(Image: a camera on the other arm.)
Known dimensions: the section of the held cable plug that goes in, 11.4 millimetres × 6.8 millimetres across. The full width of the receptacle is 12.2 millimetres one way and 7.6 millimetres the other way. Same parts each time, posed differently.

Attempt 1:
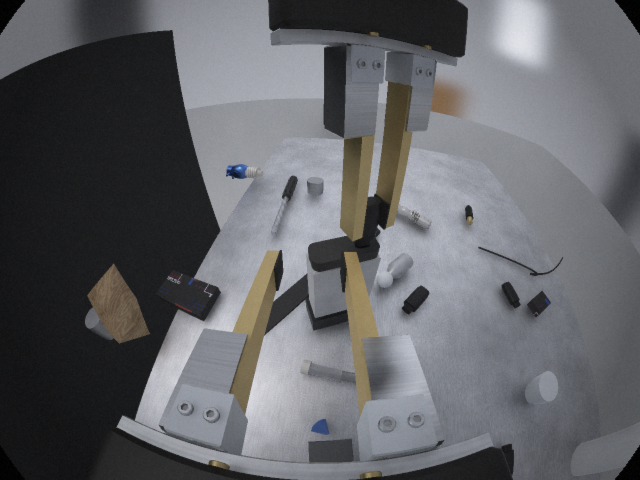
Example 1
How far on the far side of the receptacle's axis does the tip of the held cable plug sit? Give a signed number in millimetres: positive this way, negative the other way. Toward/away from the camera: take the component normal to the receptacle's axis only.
0.0
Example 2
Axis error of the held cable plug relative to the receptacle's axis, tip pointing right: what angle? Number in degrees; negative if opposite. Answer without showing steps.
0
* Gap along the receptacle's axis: 0.2 mm

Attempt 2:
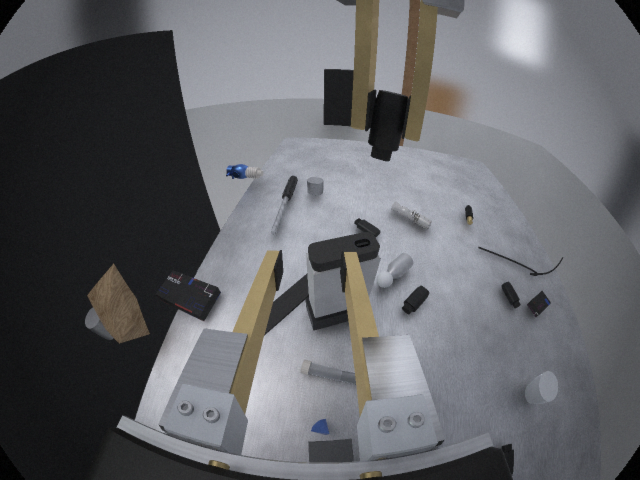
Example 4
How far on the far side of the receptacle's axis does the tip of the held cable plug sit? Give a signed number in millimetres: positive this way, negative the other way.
1.3
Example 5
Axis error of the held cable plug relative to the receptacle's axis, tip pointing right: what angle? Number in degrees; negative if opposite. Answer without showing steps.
-4
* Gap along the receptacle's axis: 67.8 mm
